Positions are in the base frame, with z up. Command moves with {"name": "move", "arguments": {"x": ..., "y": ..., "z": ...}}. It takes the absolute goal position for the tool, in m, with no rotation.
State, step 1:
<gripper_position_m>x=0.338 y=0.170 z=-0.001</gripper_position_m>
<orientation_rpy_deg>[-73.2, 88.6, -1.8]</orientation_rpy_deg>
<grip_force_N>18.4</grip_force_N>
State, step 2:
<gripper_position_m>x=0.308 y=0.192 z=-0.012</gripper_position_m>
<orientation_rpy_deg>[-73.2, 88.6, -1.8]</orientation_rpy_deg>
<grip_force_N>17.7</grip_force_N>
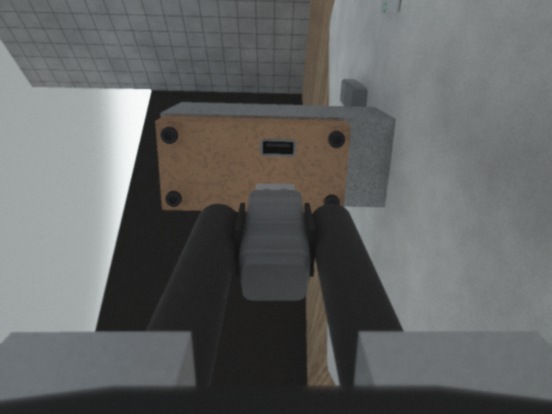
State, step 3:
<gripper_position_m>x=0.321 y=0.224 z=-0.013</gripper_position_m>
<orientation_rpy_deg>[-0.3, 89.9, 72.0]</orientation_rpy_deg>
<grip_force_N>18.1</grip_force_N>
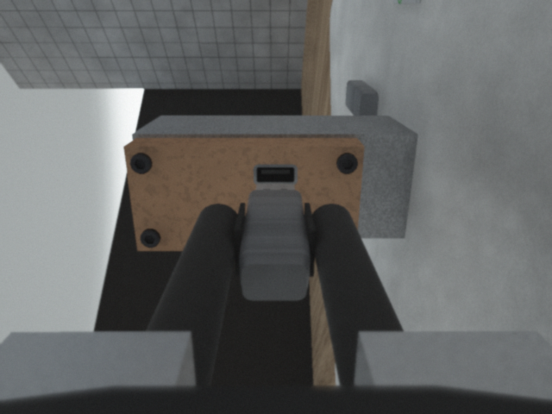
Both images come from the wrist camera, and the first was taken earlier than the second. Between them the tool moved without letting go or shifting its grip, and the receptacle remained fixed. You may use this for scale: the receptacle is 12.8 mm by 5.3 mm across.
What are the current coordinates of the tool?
x=0.321 y=0.224 z=-0.013

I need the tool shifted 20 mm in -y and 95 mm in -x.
{"name": "move", "arguments": {"x": 0.226, "y": 0.204, "z": -0.013}}
